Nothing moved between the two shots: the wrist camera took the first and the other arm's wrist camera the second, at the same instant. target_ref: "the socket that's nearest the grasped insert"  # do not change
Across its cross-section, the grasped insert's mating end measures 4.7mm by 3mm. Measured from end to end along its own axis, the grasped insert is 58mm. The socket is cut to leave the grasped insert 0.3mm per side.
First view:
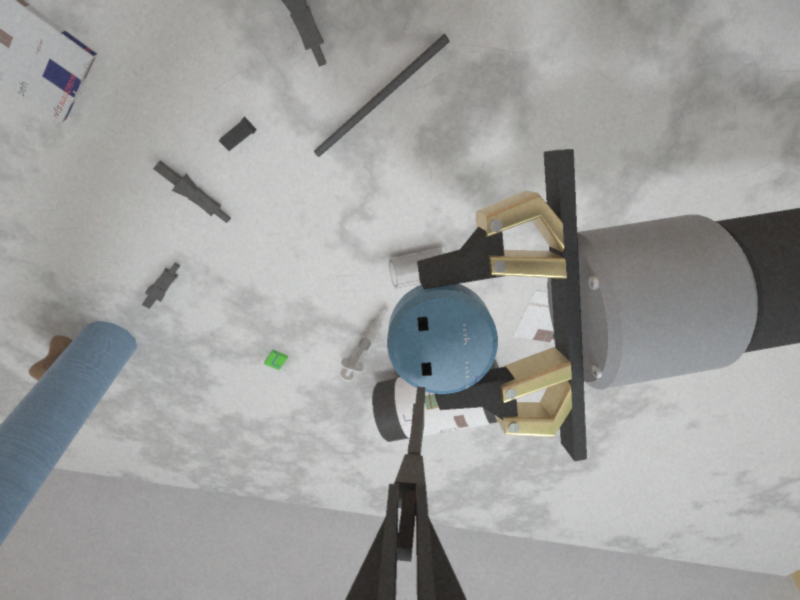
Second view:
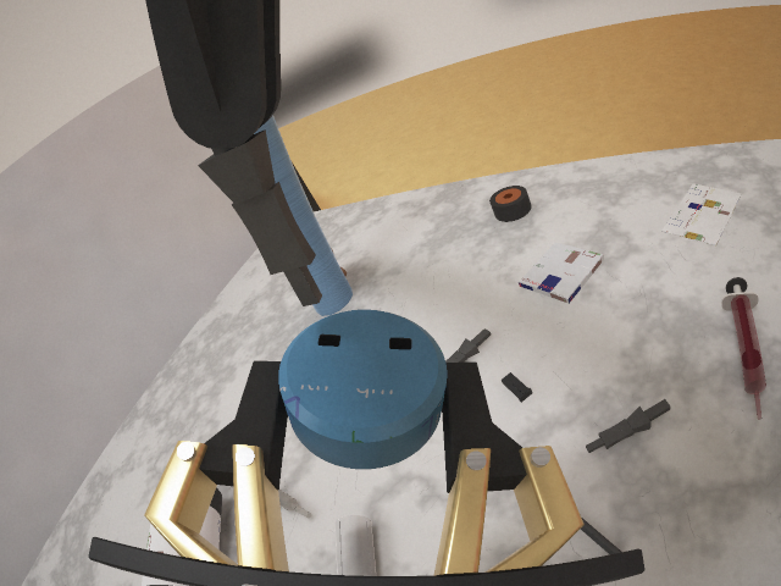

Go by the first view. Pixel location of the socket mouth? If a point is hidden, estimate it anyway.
[426, 369]

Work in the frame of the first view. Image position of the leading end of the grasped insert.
[421, 391]

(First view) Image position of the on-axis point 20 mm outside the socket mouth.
[428, 393]

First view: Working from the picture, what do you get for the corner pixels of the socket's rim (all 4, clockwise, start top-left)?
[421, 363], [431, 362], [432, 375], [422, 376]

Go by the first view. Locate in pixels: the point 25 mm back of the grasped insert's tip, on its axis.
[415, 450]

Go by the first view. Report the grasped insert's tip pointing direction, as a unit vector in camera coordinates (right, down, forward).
[0.11, -0.61, 0.78]

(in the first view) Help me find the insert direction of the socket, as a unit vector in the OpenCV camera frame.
[0.02, -0.28, 0.96]

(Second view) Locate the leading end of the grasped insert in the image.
[312, 301]

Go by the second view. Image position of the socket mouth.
[329, 340]

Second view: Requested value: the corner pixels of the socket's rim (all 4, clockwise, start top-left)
[320, 334], [340, 335], [338, 346], [317, 345]

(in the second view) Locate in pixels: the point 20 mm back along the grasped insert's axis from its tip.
[274, 231]

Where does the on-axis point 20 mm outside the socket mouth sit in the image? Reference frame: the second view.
[321, 279]

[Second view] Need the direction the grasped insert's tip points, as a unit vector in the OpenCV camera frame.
[0.35, 0.79, 0.51]

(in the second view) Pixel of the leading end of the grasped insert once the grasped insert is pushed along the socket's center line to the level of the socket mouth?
[317, 332]

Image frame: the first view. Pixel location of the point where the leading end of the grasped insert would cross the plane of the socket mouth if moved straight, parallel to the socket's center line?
[420, 378]

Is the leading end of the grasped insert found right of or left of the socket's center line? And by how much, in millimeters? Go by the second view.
2.6 mm left

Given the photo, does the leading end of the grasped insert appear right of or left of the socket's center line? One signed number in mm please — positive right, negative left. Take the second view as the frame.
-2.6

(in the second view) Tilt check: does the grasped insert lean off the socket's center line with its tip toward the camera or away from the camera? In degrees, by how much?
13 deg toward

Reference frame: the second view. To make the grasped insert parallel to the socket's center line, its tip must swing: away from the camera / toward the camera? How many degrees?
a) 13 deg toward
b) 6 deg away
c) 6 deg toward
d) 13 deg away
d

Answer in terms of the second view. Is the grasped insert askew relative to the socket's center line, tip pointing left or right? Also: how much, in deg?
18 deg right

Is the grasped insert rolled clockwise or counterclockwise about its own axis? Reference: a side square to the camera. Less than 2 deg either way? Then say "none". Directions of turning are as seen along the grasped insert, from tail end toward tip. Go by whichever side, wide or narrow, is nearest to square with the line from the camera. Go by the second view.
clockwise

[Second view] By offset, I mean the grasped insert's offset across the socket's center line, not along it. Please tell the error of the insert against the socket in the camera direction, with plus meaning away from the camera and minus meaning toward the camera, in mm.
+3.3 mm

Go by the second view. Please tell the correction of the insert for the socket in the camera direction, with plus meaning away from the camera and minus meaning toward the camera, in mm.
-3.3 mm
